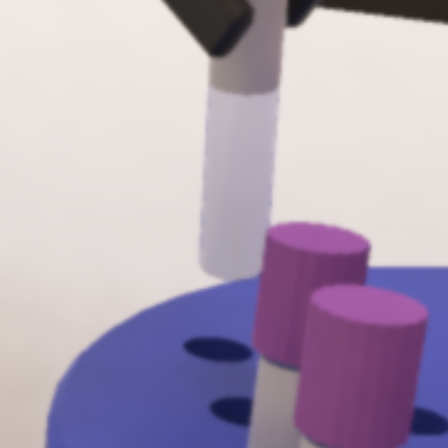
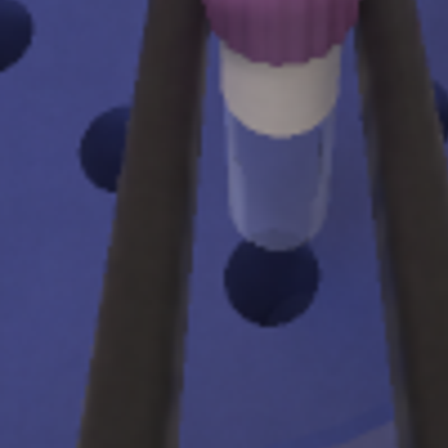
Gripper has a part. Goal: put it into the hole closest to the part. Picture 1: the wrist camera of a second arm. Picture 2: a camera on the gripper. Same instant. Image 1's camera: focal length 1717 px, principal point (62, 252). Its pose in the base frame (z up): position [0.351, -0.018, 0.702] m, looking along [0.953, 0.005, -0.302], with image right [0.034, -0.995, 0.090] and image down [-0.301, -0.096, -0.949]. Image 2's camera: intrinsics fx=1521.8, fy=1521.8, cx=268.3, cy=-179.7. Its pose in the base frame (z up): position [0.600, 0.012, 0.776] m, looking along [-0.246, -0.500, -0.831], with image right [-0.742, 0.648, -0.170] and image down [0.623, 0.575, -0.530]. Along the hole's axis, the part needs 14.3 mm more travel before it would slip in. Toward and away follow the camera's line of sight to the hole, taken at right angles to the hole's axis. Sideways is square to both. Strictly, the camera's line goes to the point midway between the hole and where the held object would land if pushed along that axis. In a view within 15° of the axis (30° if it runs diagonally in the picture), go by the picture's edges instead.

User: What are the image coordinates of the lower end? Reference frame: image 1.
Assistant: (232, 267)
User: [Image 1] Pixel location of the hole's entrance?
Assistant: (218, 349)
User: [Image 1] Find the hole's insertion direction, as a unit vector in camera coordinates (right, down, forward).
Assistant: [-0.09, 0.95, 0.30]
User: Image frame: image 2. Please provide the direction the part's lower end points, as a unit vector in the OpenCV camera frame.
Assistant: [0.00, 0.58, 0.81]
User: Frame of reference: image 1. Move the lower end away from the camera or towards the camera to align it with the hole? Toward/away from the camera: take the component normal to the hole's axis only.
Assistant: away
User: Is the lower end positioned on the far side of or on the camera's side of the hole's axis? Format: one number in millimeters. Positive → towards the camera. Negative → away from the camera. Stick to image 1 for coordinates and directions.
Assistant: 4
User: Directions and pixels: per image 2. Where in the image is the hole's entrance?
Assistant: (271, 277)
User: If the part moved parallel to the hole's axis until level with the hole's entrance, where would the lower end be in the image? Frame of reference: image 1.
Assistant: (220, 360)
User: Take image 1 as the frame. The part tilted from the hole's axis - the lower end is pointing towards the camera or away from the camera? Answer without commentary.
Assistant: away
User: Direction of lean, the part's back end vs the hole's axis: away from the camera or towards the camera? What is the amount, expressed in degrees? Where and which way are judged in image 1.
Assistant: towards, 9.7 degrees
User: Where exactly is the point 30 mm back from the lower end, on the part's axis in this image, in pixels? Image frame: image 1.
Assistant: (244, 69)
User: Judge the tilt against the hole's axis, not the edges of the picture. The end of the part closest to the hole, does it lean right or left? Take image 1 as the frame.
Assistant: It leans right.
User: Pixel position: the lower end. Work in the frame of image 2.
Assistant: (278, 206)
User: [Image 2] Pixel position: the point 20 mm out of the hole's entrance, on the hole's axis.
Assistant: (236, 218)
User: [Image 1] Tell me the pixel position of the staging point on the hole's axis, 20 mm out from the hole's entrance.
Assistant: (234, 220)
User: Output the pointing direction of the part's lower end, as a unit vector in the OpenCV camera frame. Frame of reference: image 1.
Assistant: [-0.01, 0.89, 0.45]
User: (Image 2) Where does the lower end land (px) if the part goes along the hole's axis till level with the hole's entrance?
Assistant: (300, 248)
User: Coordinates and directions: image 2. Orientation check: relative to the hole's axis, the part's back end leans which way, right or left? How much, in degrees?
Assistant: right, 10.0 degrees
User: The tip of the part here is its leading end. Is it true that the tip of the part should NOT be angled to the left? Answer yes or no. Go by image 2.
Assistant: yes
